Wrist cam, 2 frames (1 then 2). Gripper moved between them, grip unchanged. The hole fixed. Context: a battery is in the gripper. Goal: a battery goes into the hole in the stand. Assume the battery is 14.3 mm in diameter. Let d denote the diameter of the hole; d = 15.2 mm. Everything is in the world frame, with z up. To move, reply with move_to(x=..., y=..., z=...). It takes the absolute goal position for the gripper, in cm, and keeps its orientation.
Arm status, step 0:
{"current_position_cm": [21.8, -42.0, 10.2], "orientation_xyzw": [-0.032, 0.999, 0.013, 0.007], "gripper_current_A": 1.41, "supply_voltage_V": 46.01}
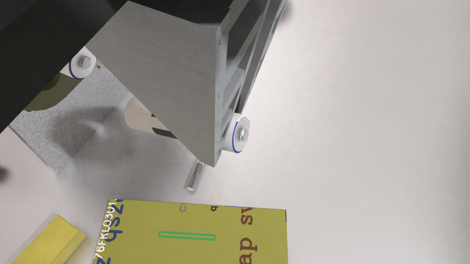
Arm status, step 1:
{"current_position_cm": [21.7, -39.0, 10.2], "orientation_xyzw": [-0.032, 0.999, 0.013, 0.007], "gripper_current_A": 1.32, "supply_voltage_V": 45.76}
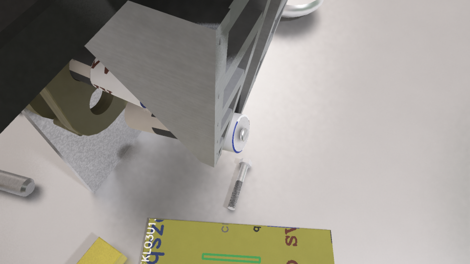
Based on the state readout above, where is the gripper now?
[21.7, -39.0, 10.2]
